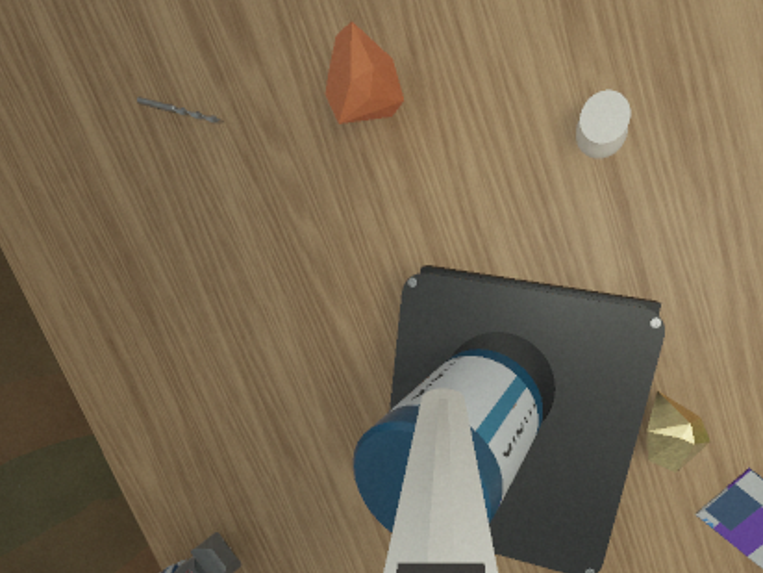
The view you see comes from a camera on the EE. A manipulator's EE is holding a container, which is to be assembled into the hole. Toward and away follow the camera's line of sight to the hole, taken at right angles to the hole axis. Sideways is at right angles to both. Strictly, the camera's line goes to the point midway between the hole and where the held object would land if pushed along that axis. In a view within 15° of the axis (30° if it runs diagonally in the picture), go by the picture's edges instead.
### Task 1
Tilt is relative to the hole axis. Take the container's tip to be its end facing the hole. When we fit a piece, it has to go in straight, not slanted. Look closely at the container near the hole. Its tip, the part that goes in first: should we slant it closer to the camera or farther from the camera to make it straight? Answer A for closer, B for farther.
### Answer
B
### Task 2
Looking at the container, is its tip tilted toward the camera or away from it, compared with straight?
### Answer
toward
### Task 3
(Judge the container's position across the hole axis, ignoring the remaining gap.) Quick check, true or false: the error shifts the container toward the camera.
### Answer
False
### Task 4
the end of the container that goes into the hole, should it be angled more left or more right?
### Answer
left
